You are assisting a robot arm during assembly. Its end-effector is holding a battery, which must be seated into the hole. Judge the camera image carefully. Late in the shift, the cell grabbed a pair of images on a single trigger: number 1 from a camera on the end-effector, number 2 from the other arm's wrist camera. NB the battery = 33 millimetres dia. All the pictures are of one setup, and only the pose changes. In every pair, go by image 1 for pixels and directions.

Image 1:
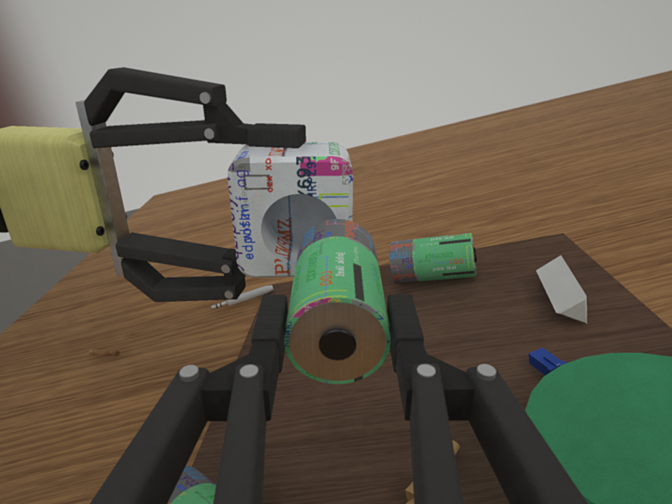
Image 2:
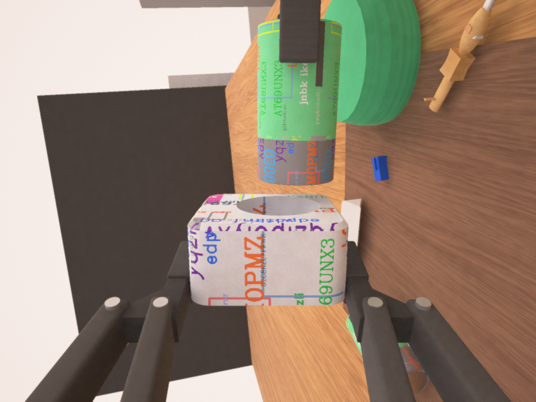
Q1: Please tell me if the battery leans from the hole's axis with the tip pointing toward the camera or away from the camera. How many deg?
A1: toward, 1°
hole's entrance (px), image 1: (299, 230)
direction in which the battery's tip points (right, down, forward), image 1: [0.00, -0.44, 0.90]

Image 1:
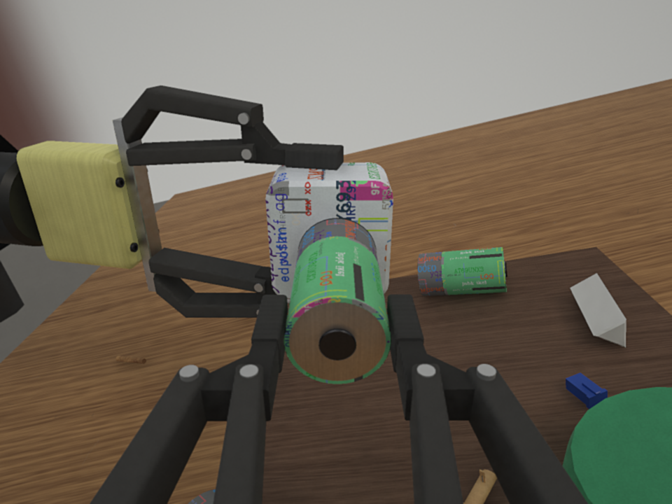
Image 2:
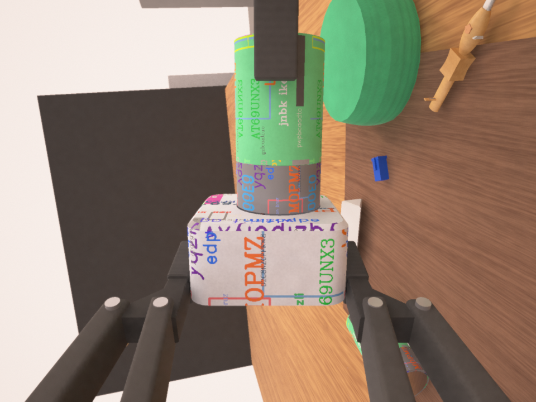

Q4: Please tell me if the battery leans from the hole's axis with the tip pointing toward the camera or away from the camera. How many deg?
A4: 0°
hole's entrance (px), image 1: (337, 254)
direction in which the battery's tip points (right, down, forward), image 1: [0.00, -0.44, 0.90]

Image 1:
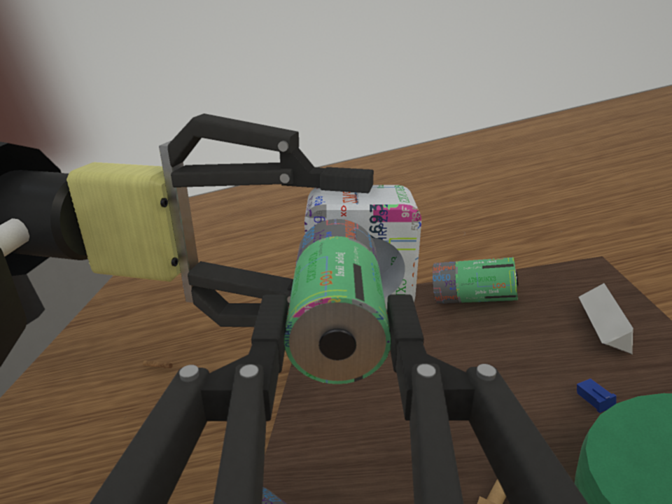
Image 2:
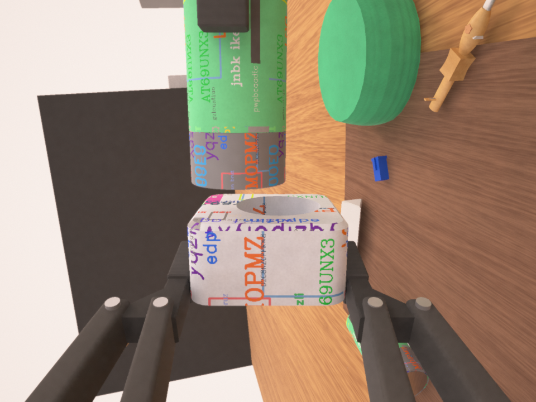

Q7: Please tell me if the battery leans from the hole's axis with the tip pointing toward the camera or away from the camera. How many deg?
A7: 0°
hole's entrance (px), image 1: (368, 270)
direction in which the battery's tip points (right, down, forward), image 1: [0.00, -0.44, 0.90]

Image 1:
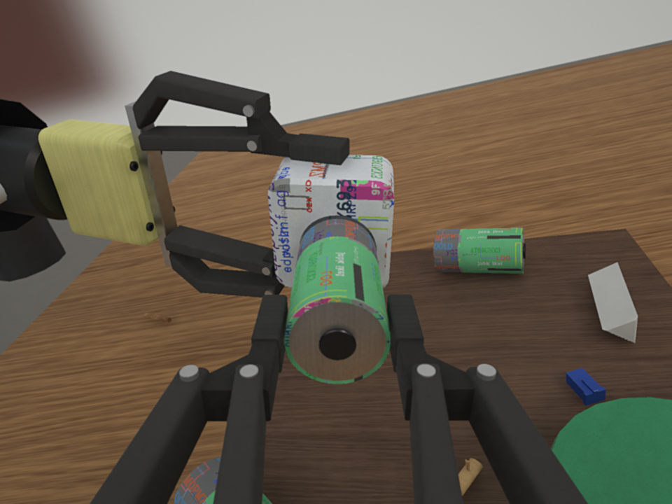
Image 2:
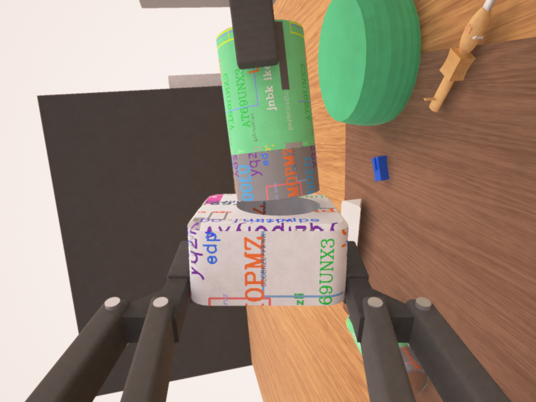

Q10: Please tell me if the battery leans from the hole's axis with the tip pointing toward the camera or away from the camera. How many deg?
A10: away, 8°
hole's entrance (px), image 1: (337, 249)
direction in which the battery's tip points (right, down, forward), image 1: [0.00, -0.44, 0.90]

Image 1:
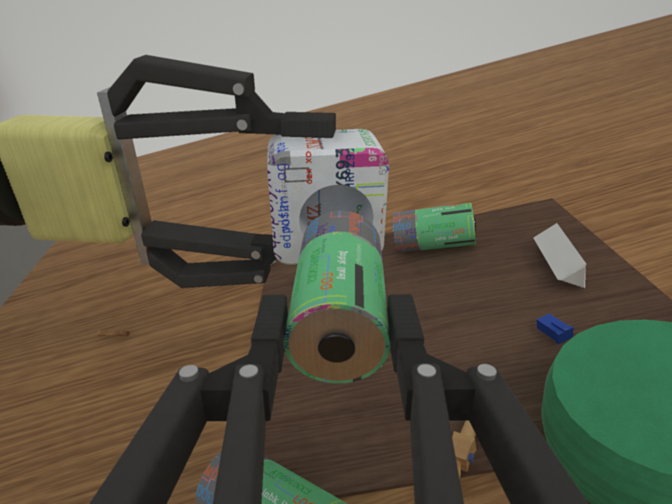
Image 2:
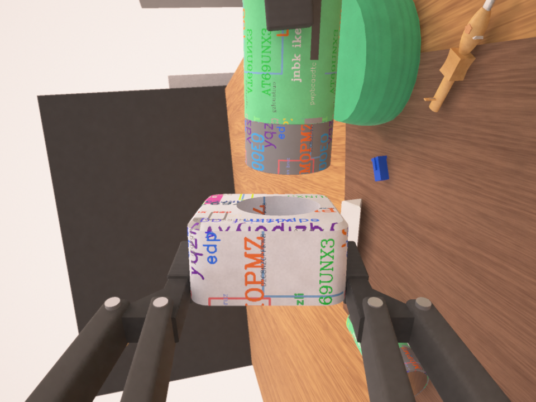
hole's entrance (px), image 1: (336, 219)
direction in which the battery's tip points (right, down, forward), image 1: [0.03, -0.52, 0.85]
